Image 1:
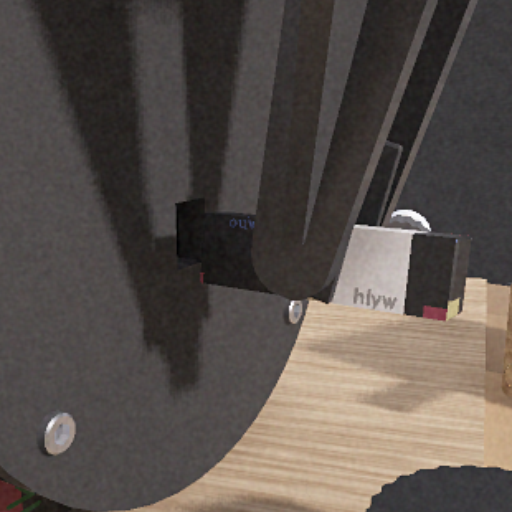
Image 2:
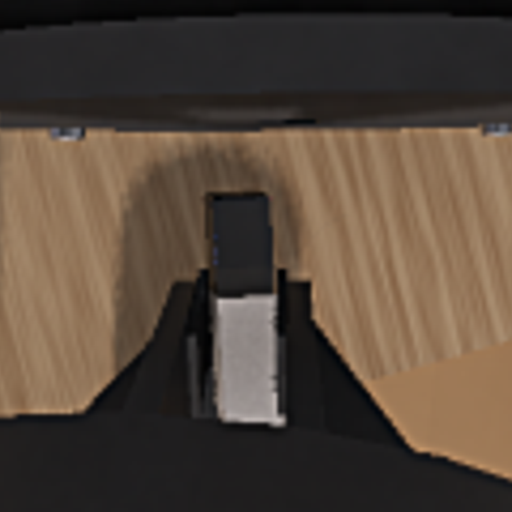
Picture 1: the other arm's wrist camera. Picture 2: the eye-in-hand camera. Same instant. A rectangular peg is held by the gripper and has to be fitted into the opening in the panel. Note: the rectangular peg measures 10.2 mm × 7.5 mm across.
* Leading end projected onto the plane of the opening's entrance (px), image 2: (234, 122)
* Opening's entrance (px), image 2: (288, 121)

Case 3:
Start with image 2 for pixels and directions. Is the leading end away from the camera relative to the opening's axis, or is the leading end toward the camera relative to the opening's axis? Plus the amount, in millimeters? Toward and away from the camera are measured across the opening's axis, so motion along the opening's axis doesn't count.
Toward, 0.2 mm
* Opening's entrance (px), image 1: (191, 233)
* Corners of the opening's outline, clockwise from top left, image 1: (175, 203), (204, 197), (205, 260), (177, 270)
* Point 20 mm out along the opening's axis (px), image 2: (290, 273)

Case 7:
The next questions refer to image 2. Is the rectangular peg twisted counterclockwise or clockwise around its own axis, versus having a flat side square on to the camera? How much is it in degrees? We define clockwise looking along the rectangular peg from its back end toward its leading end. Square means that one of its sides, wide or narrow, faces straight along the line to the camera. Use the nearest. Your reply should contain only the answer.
Clockwise, 8°

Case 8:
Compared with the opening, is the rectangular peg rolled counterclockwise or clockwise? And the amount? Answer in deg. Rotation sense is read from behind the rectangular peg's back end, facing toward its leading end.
Clockwise, 7°

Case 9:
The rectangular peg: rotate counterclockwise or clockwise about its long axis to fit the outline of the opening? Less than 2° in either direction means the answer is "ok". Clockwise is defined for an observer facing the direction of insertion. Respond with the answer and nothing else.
Counterclockwise

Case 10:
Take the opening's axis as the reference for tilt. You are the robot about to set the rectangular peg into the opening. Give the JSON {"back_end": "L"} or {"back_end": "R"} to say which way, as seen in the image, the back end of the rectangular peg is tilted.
{"back_end": "R"}
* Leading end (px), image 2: (235, 193)
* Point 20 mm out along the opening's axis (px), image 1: (300, 244)

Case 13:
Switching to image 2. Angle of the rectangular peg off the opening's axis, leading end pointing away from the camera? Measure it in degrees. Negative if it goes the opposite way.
-1
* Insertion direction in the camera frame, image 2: [-0.01, -1.00, 0.05]
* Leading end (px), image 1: (214, 246)

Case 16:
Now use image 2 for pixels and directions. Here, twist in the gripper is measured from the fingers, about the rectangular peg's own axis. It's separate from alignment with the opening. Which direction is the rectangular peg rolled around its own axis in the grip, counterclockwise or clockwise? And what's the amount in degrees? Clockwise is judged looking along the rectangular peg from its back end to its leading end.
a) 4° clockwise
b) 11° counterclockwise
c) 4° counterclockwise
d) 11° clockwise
d
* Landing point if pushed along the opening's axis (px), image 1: (164, 240)
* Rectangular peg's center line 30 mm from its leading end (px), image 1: (412, 271)
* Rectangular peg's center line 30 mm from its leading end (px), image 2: (248, 413)
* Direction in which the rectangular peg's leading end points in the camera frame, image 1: [-0.87, -0.14, 0.48]

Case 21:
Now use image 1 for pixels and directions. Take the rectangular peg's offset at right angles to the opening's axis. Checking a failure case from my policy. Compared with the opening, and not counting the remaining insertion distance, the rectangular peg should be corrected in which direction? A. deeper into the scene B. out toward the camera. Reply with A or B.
A

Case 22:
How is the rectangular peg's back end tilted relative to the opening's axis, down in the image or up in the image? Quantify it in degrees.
Down, 1°
